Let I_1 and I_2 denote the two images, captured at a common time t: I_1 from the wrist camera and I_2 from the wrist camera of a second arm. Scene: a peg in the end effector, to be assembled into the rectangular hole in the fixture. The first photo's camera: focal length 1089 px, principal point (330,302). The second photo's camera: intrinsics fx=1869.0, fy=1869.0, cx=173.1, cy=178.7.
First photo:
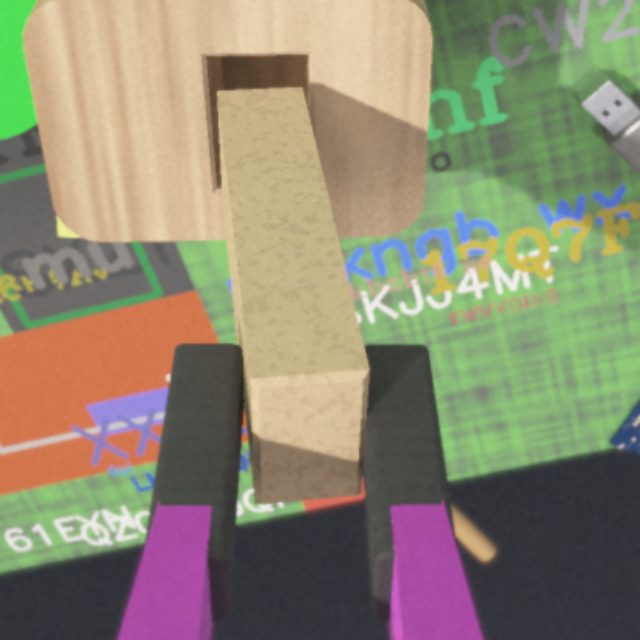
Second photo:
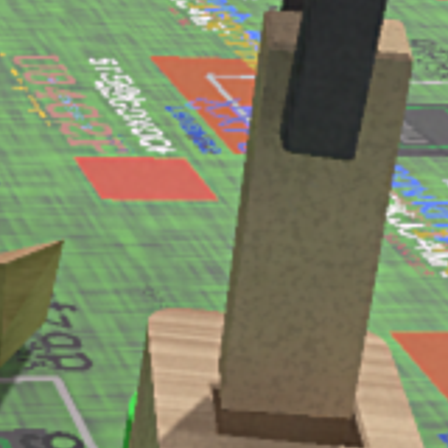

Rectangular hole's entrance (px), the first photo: (261,126)
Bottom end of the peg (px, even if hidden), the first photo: (260,145)
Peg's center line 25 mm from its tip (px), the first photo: (274,228)
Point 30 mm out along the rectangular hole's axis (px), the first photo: (254,216)
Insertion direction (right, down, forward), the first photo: [-0.02, -0.60, 0.80]
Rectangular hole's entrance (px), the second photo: (287,414)
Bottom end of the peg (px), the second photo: (283,393)
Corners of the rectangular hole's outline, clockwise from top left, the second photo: (211,384), (351,398), (366,447), (219,432)
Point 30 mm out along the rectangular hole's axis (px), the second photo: (315,266)
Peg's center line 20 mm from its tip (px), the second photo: (297,300)
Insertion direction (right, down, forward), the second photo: [-0.14, 0.92, 0.37]
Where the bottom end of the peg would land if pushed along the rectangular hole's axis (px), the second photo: (279,414)
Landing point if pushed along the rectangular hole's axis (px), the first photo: (261,133)
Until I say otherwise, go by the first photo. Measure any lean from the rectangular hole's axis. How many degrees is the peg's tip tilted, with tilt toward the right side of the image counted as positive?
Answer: -7.0°
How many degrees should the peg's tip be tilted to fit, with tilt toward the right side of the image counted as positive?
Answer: 7.0°
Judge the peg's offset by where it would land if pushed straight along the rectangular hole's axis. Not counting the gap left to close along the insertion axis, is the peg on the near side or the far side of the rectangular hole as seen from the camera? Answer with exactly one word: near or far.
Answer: far
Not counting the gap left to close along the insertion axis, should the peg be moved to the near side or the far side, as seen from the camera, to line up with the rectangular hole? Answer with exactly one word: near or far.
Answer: near
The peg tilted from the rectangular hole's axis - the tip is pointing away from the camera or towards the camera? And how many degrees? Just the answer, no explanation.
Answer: 2.4° towards
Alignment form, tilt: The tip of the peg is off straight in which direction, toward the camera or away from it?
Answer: The tip is off straight by 2.4° toward the camera.
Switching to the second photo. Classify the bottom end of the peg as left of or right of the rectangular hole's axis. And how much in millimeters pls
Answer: 1.4 mm left
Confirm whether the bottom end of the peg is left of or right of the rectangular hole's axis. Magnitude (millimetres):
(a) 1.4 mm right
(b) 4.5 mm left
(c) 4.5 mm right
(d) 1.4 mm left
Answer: d
